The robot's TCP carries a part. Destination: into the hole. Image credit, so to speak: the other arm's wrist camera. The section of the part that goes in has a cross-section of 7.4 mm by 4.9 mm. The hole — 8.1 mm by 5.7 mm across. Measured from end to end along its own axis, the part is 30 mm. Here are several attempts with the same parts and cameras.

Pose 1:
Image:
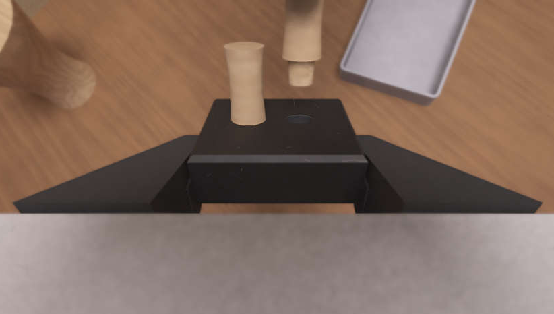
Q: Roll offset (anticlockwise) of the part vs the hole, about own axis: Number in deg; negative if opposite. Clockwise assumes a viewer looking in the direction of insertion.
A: 0.0
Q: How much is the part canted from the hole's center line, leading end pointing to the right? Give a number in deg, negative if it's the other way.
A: 0.1
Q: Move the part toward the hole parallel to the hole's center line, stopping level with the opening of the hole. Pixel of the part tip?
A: (298, 118)

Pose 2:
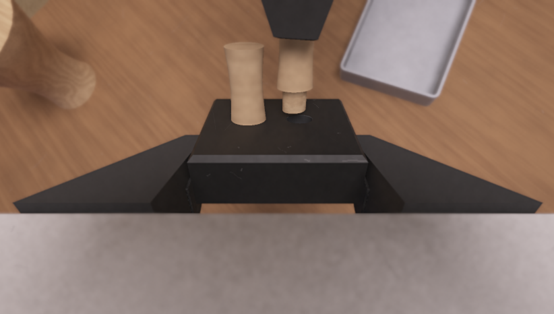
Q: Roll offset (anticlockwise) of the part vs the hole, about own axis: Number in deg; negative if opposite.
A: 11.6
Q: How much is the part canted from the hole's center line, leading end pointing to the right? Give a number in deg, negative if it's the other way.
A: -0.2
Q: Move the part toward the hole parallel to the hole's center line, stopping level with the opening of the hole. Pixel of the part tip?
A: (293, 118)

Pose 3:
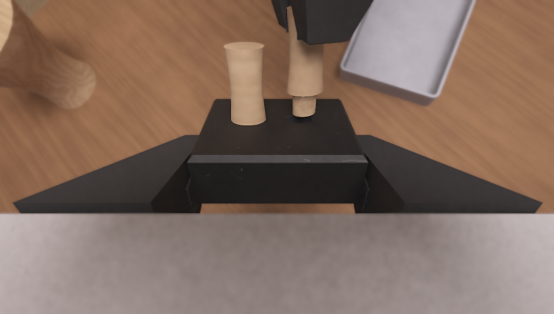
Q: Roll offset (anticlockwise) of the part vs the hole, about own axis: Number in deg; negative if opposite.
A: 14.3
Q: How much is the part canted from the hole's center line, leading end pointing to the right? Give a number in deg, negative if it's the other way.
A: 0.8
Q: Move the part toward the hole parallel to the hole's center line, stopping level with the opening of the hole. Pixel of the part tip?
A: (303, 118)

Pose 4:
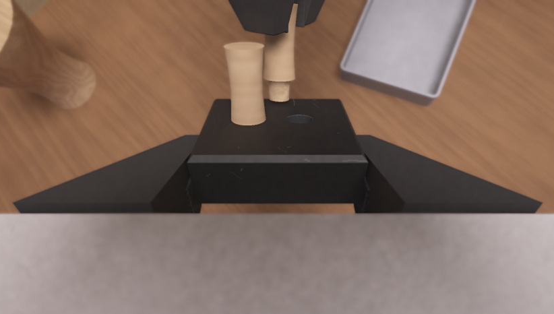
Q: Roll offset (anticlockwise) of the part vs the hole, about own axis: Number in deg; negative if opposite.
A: -10.1
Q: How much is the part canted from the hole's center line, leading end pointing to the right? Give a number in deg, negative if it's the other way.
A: -0.1
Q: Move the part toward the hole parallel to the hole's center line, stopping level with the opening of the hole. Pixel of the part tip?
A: (279, 100)

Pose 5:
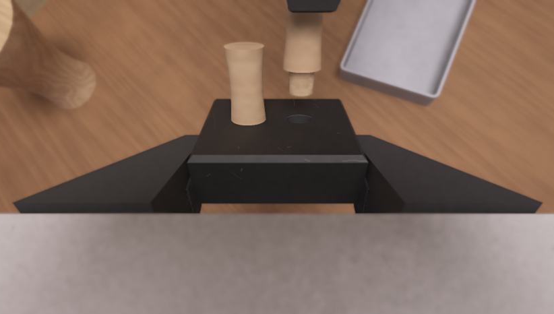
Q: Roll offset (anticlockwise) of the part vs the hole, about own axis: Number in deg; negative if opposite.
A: 0.0
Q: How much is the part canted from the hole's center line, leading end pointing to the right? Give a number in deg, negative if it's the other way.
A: 0.0
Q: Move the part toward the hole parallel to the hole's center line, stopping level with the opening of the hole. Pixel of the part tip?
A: (299, 118)

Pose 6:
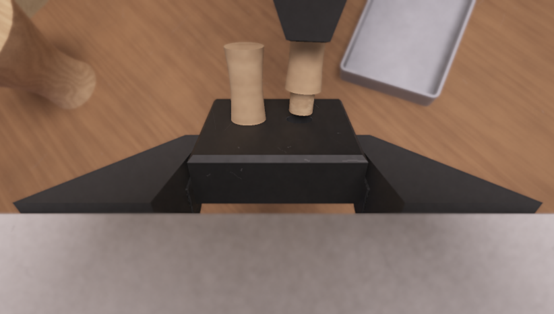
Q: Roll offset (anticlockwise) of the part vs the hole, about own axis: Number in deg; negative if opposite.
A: -9.6
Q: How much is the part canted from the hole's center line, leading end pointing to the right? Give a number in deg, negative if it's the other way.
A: -2.7
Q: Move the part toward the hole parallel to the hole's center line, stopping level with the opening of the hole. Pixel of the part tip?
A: (300, 118)
